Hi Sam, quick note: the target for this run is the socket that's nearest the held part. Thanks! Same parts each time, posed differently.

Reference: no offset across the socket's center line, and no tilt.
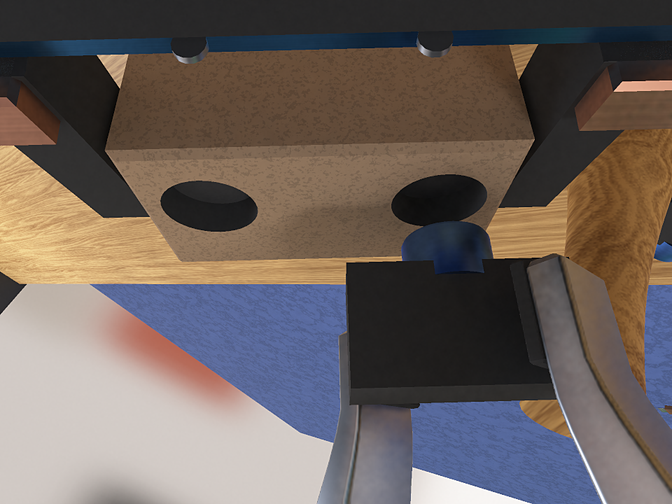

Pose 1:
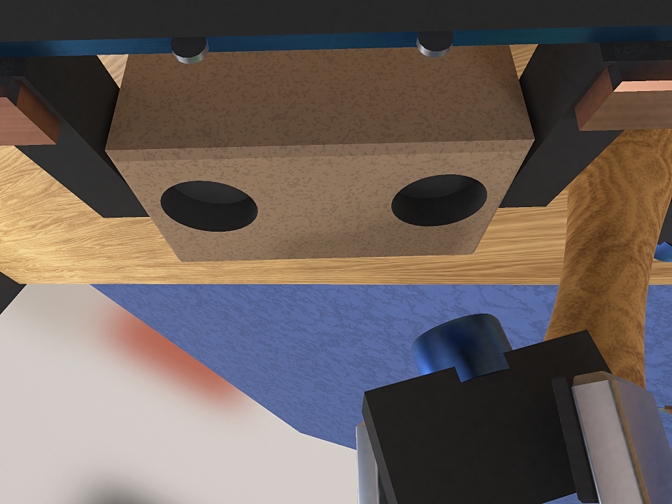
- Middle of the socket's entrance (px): (438, 202)
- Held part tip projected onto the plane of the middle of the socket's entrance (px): (435, 209)
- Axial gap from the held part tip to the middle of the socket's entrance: 29.9 mm

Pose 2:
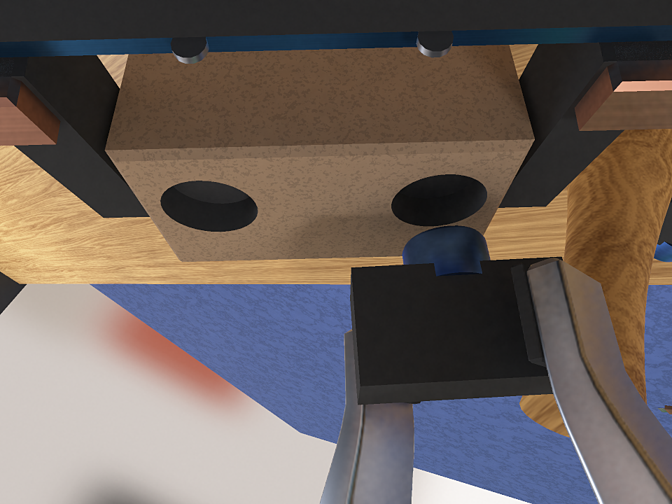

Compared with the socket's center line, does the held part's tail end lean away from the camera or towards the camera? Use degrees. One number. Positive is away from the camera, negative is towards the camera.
-1
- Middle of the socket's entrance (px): (438, 202)
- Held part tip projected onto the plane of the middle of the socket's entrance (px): (438, 213)
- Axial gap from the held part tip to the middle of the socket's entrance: 8.7 mm

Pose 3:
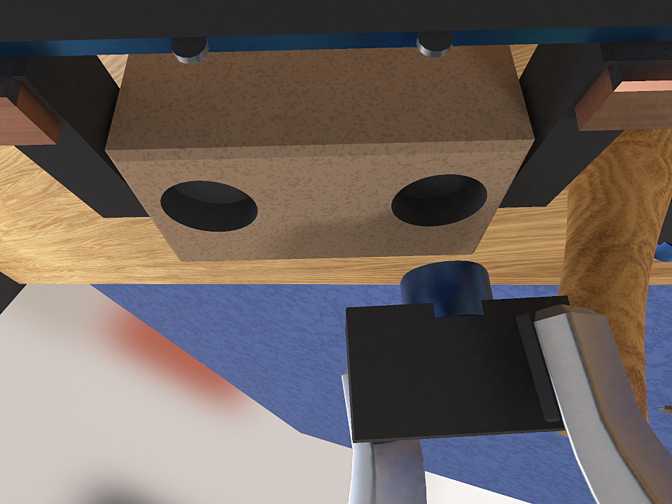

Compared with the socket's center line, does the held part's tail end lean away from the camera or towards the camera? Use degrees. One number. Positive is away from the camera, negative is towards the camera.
+4
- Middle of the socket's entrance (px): (438, 202)
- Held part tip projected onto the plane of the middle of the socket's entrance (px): (433, 210)
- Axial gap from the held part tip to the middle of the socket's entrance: 16.9 mm

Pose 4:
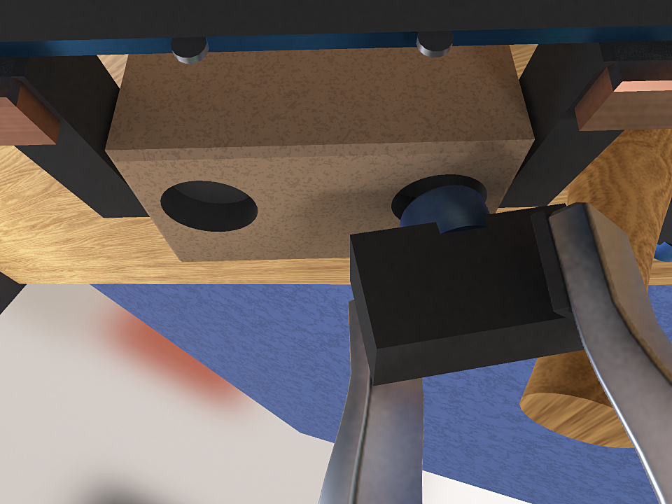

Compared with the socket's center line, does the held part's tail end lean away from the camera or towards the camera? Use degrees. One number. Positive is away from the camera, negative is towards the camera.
-7
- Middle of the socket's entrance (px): (438, 202)
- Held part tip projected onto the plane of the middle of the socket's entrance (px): (438, 197)
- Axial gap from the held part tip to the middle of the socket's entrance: 4.5 mm

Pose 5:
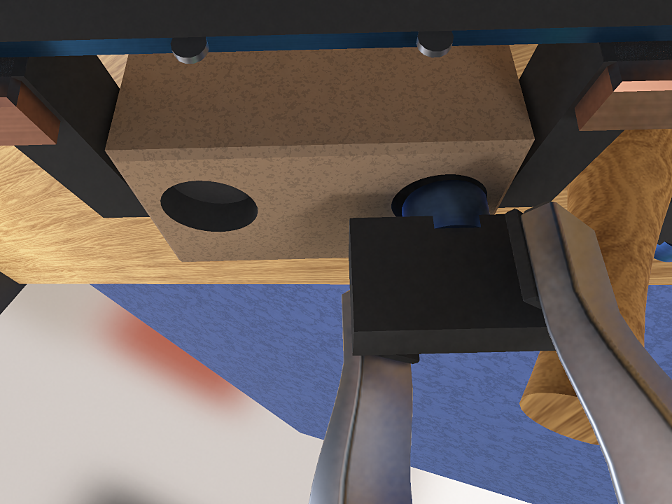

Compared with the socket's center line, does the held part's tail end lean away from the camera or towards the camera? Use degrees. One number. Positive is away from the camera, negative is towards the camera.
0
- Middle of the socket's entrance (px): (438, 202)
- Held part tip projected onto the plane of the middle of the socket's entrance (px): (443, 202)
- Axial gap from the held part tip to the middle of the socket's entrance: 0.2 mm

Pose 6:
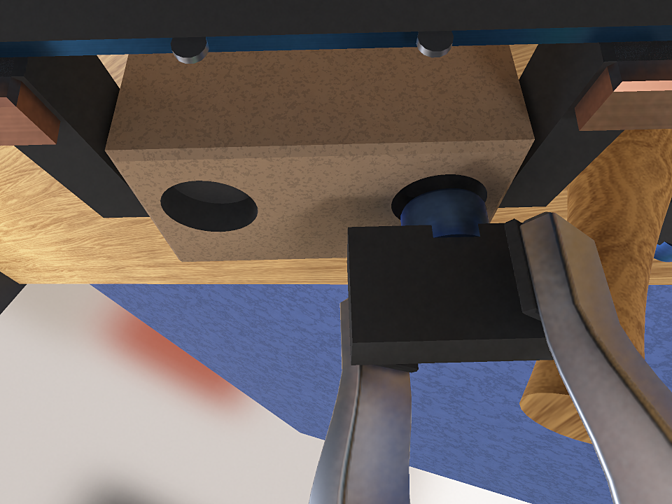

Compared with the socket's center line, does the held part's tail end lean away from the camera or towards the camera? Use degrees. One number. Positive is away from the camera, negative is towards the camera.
0
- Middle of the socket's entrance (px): (438, 202)
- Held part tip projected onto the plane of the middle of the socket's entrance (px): (440, 203)
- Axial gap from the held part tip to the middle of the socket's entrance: 2.1 mm

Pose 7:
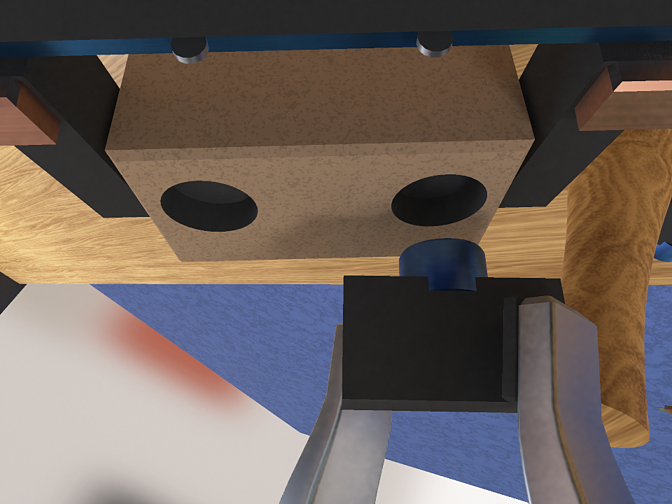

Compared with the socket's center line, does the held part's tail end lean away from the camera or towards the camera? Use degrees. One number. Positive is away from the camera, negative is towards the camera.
+2
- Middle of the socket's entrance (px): (438, 202)
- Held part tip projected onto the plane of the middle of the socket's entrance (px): (434, 211)
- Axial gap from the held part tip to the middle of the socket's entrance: 11.6 mm
